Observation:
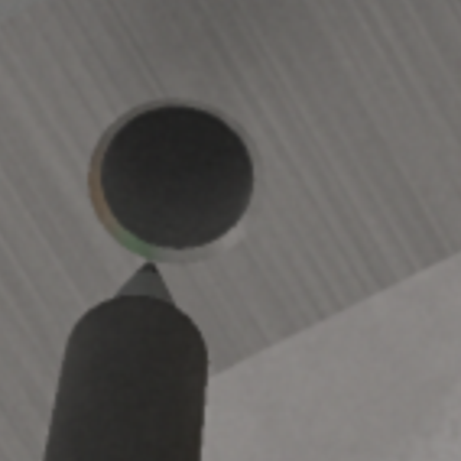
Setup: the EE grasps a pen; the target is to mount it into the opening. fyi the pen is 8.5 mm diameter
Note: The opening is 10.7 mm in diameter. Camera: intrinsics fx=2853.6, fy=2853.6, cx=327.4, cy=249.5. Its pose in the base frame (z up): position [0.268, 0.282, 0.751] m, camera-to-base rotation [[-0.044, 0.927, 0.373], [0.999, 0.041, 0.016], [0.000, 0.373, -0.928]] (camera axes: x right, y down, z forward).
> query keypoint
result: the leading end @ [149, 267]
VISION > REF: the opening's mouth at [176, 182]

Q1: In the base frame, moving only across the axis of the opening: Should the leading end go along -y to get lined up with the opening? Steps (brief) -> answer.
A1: Move right ≈ 1.0 mm, along [0.11, 0.99, 0.00]
Move farther from the camera ≈ 0.1 mm, along [0.99, -0.11, 0.00]
y: 1.0 × 0.99 + 0.1 × -0.11 = 1.0 mm
Answer: no
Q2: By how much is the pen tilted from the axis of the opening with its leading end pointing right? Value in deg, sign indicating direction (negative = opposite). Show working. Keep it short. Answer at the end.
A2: Leading end at [149, 267]
20 mm back along its center line: [131, 399]
If it were straight, that would be at [128, 399]
The difference has a component of 2.0 px right
At about 17.52 px/mm, that's 2.0 / 17.52 = 0.1 mm
Its back end leans asin(0.1 / 20) = 0° that way
Answer: 0
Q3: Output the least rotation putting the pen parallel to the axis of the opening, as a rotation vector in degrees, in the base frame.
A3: [0, 0, 0]
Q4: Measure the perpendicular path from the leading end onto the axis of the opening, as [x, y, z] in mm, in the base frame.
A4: [0.2, 1.0, 0.0]
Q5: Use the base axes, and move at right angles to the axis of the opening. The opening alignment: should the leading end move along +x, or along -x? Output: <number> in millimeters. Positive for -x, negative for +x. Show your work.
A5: Move right ≈ 1.0 mm, along [0.11, 0.99, 0.00]
Move farther from the camera ≈ 0.1 mm, along [0.99, -0.11, 0.00]
x: 1.0 × 0.11 + 0.1 × 0.99 = 0.2 mm
Answer: -0.2
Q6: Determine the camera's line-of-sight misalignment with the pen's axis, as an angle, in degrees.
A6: 22°
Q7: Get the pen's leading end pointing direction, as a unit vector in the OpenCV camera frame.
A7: [-0.01, -0.37, 0.93]
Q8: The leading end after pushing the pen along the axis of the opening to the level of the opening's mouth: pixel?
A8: [162, 178]
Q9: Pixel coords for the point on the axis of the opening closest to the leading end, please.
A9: [164, 271]
